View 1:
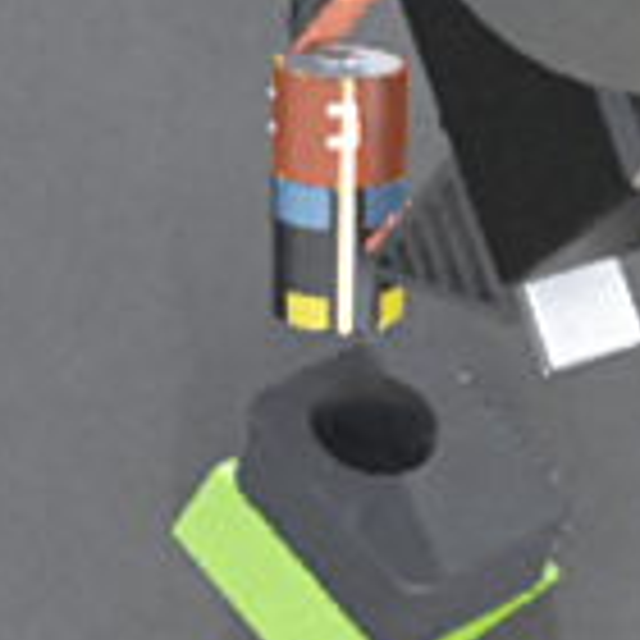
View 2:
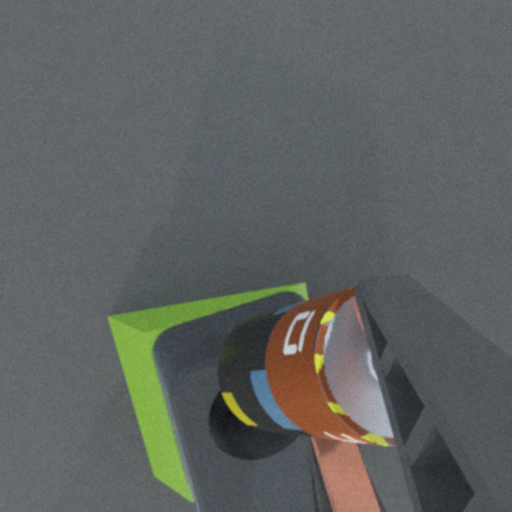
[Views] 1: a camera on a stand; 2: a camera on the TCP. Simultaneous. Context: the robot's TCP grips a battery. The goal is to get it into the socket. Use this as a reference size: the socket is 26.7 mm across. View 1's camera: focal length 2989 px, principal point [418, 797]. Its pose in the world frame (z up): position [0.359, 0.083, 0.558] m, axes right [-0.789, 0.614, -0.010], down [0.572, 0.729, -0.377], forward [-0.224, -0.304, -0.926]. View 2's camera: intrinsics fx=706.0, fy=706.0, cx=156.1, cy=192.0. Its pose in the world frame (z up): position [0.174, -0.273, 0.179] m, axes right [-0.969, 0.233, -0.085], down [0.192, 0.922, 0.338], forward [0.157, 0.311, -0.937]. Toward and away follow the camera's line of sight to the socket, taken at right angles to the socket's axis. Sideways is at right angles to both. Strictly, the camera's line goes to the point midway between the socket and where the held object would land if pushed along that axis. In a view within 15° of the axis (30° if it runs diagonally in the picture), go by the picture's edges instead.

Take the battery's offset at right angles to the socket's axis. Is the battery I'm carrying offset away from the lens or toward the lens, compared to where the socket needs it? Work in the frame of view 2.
It's offset toward the lens.

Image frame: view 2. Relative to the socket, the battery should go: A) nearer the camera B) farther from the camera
B

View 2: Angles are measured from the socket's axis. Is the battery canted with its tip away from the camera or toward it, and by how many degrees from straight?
Tip away from the camera, 26°

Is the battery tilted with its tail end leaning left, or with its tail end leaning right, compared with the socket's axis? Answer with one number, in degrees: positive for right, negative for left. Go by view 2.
19

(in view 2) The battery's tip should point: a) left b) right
b
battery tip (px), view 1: [336, 311]
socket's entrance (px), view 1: [374, 423]
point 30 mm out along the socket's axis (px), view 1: [405, 326]
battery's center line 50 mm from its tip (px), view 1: [340, 61]
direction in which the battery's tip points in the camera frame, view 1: [-0.03, 0.88, 0.46]
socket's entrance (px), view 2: [259, 414]
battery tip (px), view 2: [271, 371]
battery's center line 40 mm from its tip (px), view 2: [359, 363]
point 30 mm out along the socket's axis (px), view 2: [305, 494]
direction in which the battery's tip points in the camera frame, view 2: [-0.23, 0.27, 0.93]
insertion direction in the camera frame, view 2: [-0.19, -0.27, 0.94]
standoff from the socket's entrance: 13 mm
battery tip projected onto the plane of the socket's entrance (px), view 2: [253, 345]
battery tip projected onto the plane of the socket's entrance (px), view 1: [324, 352]

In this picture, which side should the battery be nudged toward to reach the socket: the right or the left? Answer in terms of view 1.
It should be nudged toward the right.

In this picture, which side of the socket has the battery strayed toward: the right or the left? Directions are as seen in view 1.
It has strayed toward the left.
